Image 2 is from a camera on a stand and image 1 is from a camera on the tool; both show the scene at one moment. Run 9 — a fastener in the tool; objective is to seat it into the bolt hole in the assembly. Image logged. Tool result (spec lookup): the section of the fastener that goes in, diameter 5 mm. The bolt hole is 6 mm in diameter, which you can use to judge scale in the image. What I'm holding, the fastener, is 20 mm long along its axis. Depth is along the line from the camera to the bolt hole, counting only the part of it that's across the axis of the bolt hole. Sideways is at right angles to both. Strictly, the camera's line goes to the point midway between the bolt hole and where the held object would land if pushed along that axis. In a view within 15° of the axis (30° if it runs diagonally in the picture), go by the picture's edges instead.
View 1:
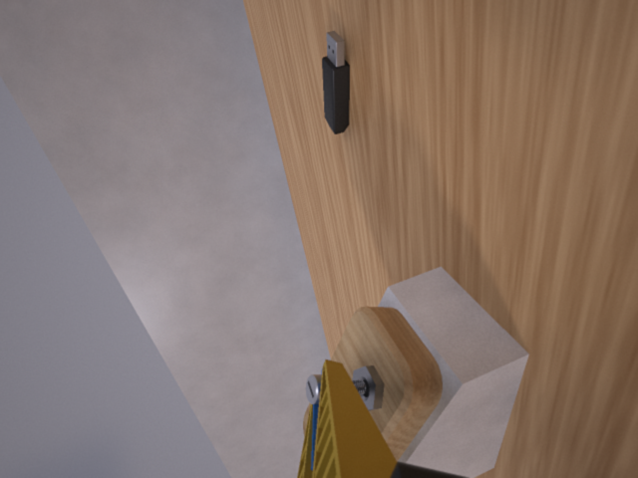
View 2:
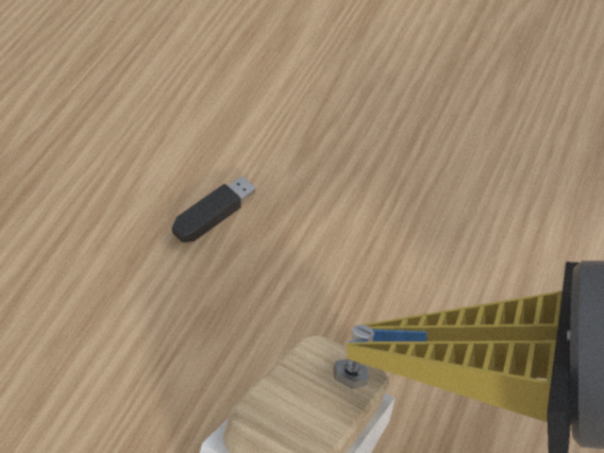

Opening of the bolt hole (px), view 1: [362, 388]
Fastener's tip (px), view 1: [362, 387]
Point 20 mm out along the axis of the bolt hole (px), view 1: [313, 393]
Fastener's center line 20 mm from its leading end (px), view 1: [311, 389]
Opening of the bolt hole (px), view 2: [352, 370]
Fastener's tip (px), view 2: [352, 368]
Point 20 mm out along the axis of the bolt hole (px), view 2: [366, 333]
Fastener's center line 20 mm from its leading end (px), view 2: [363, 331]
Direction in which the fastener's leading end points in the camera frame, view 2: [-0.22, 0.86, 0.46]
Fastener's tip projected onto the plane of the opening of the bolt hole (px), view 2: [351, 369]
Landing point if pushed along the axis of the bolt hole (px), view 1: [362, 387]
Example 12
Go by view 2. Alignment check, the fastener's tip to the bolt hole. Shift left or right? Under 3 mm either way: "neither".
neither
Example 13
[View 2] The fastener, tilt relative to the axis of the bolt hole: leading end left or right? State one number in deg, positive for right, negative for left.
3
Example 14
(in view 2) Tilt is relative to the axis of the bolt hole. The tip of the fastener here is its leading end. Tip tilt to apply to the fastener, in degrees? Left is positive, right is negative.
+3°
